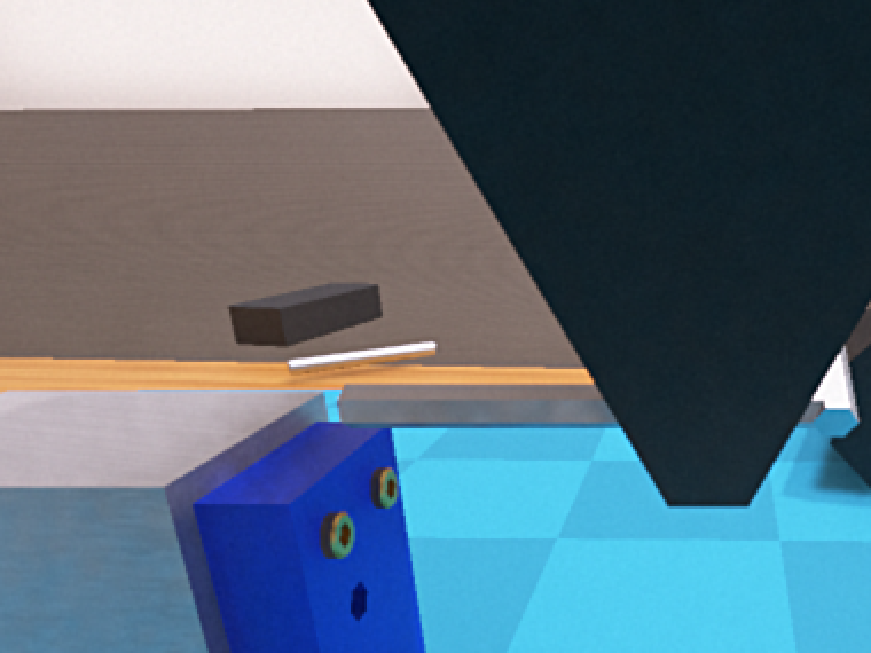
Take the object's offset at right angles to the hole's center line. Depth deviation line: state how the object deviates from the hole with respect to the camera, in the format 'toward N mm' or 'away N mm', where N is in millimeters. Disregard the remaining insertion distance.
toward 17 mm
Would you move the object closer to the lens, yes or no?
No
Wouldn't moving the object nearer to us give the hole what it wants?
No
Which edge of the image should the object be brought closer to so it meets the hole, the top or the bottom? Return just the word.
bottom
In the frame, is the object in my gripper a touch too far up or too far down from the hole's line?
up
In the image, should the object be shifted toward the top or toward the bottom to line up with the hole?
Toward the bottom
